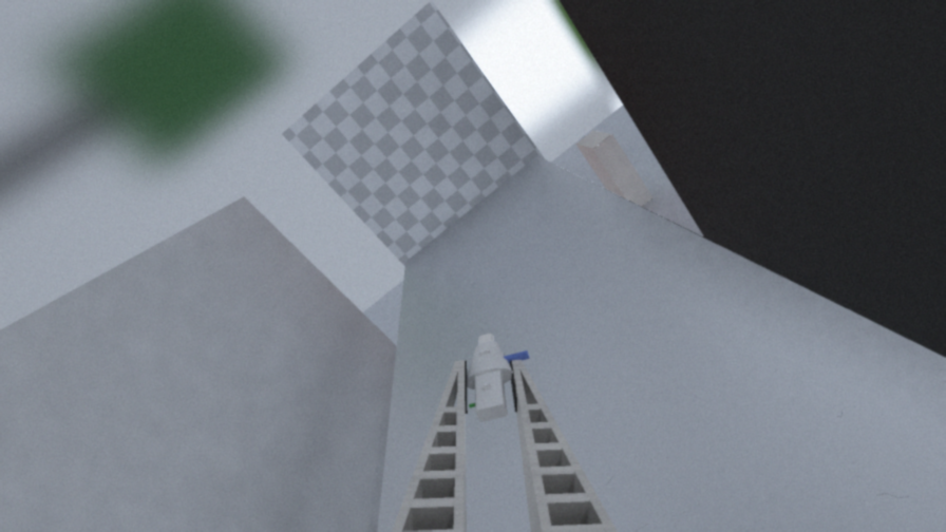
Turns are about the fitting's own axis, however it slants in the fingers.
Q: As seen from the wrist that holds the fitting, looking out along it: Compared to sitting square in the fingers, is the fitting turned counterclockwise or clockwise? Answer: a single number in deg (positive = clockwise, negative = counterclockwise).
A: -15
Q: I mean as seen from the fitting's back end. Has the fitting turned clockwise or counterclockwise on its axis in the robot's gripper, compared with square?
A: Counterclockwise
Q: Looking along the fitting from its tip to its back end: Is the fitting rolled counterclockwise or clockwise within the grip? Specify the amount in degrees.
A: Clockwise, 15°
